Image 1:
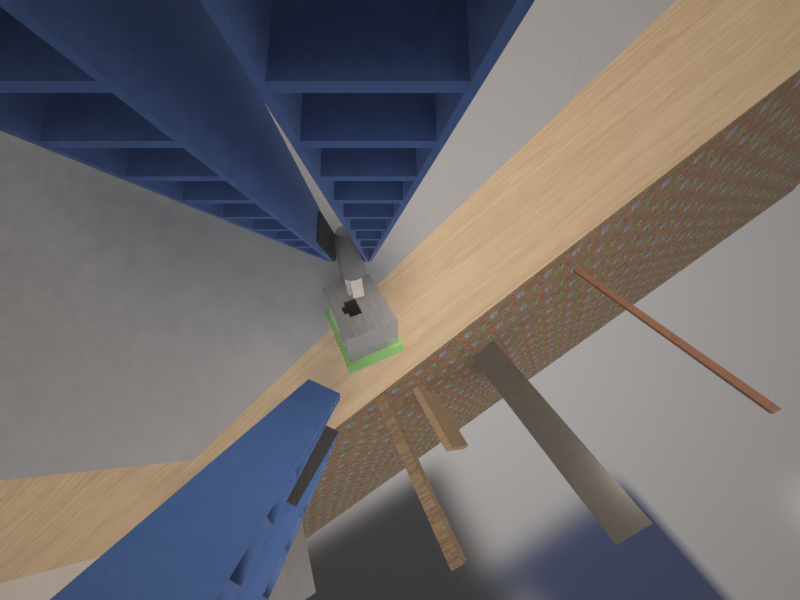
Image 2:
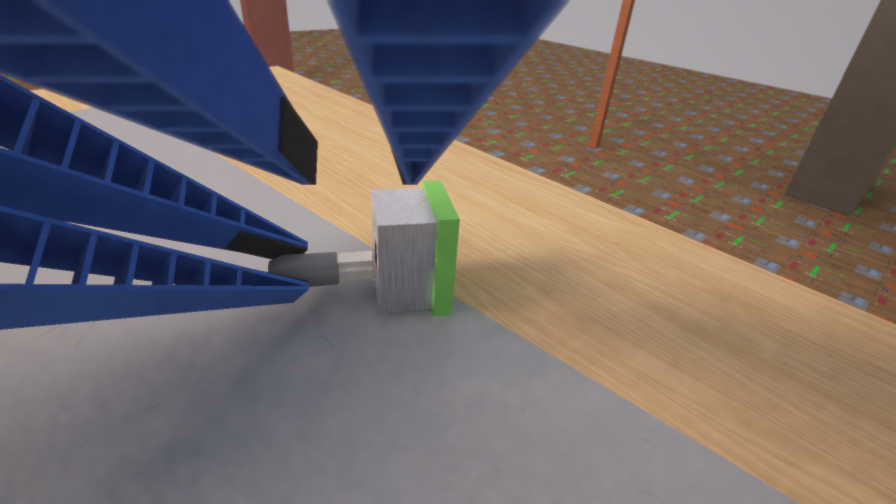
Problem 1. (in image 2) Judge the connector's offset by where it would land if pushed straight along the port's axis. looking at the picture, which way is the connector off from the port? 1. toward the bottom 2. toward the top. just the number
1
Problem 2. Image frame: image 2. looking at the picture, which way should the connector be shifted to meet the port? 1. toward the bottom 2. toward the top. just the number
2
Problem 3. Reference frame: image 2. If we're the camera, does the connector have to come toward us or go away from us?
toward us
